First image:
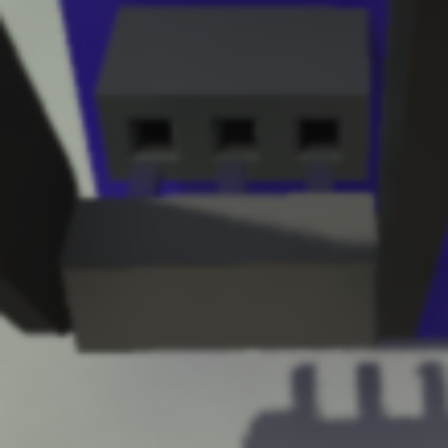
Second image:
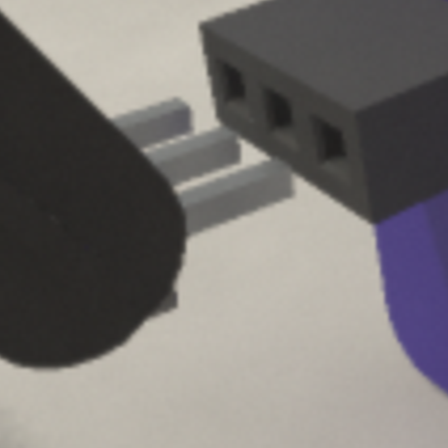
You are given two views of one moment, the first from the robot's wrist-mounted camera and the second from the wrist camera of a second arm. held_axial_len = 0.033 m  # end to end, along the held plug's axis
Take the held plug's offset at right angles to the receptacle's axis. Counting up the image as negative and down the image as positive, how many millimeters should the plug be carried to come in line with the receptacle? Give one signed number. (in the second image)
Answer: -1 mm
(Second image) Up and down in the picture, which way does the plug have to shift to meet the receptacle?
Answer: Up
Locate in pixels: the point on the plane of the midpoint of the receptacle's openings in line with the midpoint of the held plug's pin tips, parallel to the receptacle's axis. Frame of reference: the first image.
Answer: (236, 144)
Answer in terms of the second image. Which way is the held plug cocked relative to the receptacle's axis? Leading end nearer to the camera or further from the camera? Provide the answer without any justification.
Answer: further
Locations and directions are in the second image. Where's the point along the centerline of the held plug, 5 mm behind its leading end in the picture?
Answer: (194, 157)
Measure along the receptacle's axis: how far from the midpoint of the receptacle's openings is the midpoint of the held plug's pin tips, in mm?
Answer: 6 mm
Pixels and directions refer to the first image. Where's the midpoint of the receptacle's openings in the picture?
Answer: (236, 139)
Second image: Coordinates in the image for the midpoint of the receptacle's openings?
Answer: (279, 117)
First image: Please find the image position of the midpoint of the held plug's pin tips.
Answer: (233, 170)
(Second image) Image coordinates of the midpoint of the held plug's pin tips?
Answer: (232, 143)
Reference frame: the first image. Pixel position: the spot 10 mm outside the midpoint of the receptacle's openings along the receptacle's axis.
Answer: (231, 179)
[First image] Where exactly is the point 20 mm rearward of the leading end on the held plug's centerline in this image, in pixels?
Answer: (227, 250)
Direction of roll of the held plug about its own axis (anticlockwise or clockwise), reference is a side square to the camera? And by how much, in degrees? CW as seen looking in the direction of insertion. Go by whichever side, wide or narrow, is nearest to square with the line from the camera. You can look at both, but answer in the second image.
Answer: 27° clockwise
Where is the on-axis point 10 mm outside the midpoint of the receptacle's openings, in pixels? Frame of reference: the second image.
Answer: (204, 147)
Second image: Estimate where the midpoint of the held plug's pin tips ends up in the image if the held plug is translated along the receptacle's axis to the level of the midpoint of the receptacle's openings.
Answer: (280, 124)
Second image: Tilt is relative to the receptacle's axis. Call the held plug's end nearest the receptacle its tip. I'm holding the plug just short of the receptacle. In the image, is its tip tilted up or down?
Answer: Down
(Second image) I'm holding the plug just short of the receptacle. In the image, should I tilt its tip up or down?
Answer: Up
